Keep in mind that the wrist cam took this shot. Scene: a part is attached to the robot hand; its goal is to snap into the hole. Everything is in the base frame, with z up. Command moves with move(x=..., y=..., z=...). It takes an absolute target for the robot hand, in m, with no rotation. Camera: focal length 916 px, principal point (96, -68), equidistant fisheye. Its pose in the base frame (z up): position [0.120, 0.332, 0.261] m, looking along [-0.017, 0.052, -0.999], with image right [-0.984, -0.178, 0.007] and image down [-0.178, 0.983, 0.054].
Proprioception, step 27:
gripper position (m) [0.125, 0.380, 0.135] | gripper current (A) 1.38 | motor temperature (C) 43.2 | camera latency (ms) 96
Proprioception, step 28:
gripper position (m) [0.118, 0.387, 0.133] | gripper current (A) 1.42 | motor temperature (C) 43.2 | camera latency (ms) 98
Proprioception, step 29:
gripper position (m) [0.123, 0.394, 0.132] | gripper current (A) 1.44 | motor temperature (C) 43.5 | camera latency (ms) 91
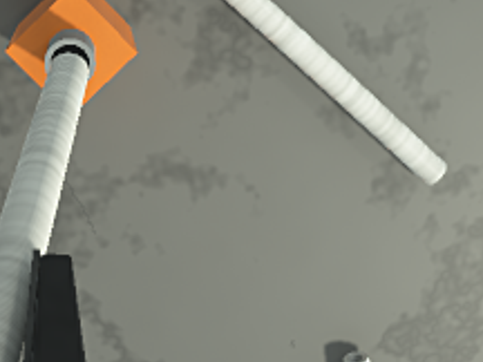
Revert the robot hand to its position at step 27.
move(x=0.125, y=0.380, z=0.135)
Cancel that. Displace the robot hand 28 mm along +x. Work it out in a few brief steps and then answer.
Now at [0.123, 0.394, 0.132]
Move by [0.028, 0.000, 0.000]
x: 0.123 + 0.028 = 0.151
y: 0.394 + 0.000 = 0.394
z: 0.132 + 0.000 = 0.132
=> move(x=0.151, y=0.394, z=0.132)
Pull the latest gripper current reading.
1.44 A
